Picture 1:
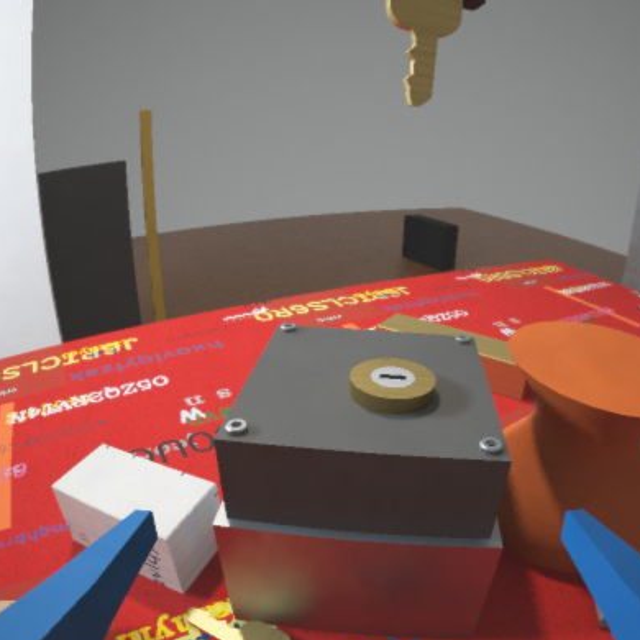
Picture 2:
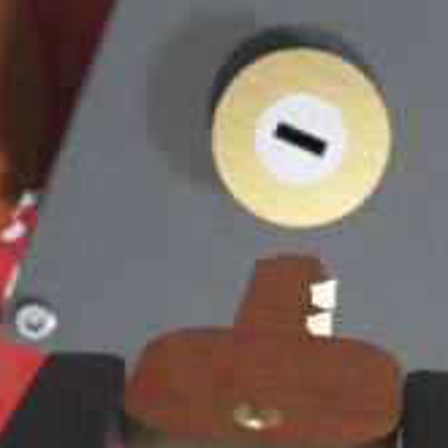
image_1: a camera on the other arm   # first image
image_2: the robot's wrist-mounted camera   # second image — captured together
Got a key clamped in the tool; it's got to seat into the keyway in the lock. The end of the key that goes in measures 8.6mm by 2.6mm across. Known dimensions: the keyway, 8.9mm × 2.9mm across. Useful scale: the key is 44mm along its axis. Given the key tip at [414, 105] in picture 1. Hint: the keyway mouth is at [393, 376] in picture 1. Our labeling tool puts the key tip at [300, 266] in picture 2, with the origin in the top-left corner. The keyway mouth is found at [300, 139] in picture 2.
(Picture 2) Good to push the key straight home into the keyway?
No. Tilt the key's rear end 5° to the right and 4° toward the top of the picture, pivoting on its tip. Roll it 20° clockwise, as seen from its rear end. Move the key 0.7 mm to the right and 0.9 mm toward the bottom of the picture. Then push it straight in.
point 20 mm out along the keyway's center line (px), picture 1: [397, 320]
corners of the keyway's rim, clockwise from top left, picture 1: [379, 374], [406, 375], [406, 380], [379, 378]
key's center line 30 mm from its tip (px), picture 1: [424, 9]
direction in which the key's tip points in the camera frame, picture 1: [-0.10, 0.92, 0.37]
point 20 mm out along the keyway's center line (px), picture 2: [302, 161]
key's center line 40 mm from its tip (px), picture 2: [255, 439]
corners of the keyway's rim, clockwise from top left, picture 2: [279, 119], [329, 142], [322, 158], [271, 136]
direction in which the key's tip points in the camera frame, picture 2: [0.09, -0.42, 0.90]
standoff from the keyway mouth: 85.1 mm
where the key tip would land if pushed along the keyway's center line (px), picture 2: [296, 133]
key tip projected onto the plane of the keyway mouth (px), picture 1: [396, 377]

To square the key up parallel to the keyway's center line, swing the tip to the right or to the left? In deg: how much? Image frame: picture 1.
right, 3°

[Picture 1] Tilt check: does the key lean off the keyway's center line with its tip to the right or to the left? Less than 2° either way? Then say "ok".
left
